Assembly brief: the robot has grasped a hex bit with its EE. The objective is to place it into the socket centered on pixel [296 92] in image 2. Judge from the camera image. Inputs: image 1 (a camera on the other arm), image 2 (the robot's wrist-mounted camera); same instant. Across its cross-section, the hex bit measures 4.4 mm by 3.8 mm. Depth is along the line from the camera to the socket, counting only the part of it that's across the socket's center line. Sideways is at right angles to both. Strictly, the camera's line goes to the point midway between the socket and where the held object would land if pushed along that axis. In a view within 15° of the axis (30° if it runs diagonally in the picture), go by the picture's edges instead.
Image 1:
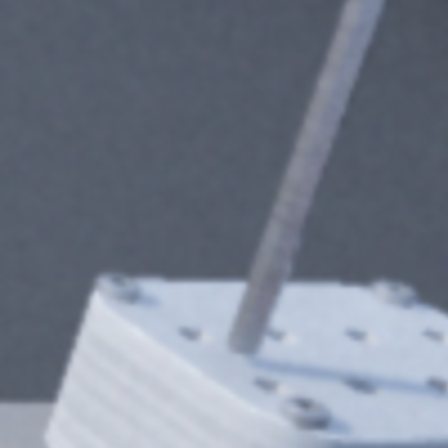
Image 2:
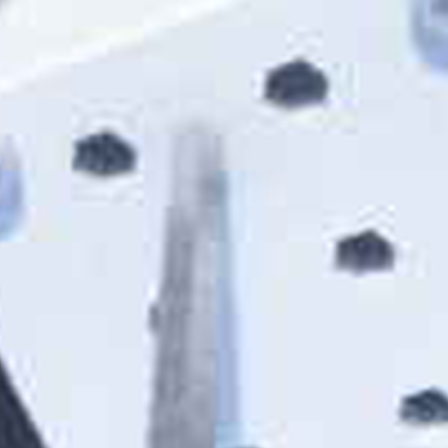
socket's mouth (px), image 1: (194, 335)
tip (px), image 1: (241, 350)
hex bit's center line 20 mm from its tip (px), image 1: (296, 200)
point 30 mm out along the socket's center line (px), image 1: (276, 112)
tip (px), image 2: (197, 143)
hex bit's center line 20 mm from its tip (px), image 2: (190, 265)
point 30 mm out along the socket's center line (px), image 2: (292, 281)
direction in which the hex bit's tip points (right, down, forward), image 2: [0.03, -0.52, 0.85]
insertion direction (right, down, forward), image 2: [0.05, -0.53, 0.85]
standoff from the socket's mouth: 1.4 mm
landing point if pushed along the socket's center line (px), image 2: (198, 135)
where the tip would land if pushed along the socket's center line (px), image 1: (237, 361)
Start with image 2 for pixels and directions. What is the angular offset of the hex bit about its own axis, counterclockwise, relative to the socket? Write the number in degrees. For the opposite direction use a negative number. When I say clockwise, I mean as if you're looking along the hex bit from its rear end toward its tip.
0
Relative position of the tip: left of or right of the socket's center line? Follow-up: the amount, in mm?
6.8 mm left
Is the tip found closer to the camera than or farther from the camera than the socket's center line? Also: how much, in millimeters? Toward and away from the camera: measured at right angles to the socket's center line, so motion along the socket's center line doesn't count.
3.8 mm farther
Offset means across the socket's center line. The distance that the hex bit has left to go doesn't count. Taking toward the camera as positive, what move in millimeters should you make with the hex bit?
3.8 mm
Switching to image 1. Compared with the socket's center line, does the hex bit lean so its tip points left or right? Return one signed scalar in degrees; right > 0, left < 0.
1
